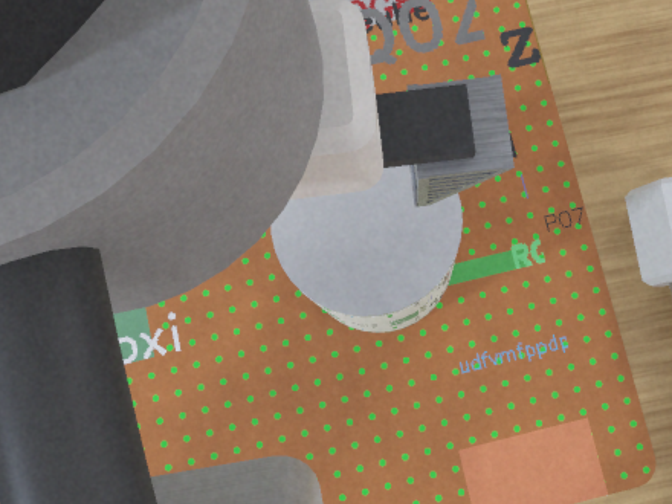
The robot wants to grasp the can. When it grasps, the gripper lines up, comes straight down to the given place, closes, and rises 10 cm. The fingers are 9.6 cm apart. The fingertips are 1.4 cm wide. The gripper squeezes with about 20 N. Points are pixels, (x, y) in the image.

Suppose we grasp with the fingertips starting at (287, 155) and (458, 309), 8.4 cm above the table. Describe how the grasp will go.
It's held firmly, and lifts cleanly.
